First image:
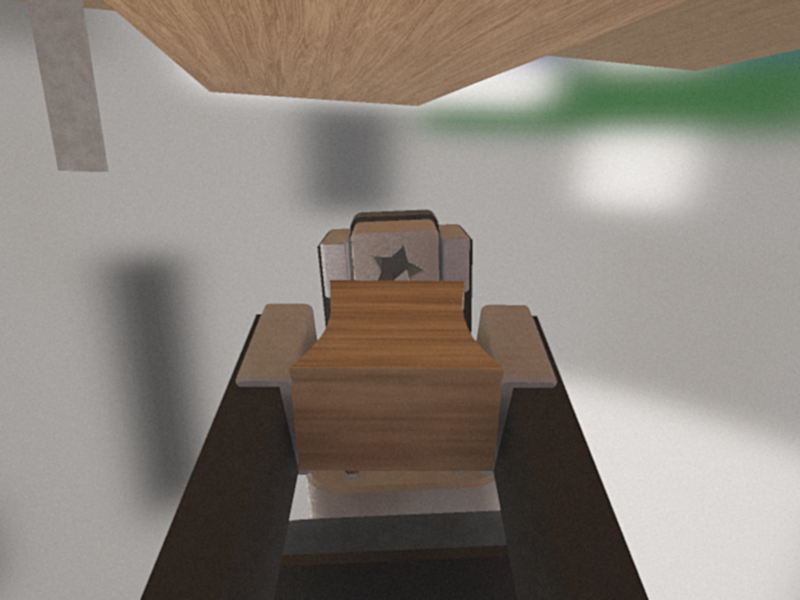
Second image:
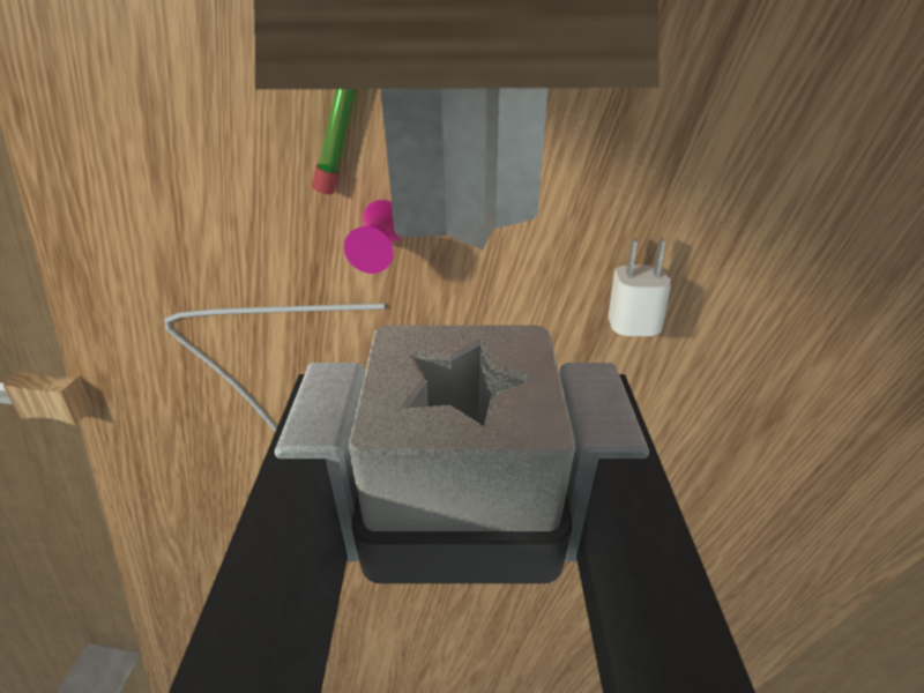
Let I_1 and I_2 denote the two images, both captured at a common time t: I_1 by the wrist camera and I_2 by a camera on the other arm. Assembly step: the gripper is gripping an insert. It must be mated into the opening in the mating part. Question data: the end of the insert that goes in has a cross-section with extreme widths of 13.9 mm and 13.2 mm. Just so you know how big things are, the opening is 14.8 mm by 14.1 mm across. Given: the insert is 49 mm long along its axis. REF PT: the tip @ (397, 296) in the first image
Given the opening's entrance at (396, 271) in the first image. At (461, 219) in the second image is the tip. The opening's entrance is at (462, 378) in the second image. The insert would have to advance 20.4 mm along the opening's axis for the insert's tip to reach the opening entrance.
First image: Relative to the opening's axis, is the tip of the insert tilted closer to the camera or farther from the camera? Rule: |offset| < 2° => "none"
none
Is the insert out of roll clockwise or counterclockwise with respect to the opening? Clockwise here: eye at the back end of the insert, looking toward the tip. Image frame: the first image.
Clockwise
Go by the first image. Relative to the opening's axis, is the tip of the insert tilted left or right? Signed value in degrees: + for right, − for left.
+0.8
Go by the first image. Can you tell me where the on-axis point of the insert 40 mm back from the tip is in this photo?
(396, 385)
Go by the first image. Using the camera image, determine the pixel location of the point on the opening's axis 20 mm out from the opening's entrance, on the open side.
(397, 296)
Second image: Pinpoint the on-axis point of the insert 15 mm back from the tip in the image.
(459, 41)
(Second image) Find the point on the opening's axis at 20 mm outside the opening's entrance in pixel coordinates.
(462, 223)
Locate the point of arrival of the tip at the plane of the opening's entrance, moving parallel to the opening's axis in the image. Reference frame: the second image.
(461, 377)
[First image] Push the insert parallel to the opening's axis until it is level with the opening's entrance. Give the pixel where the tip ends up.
(396, 271)
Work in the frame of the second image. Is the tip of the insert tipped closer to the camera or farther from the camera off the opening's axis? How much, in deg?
Farther, 0.1°
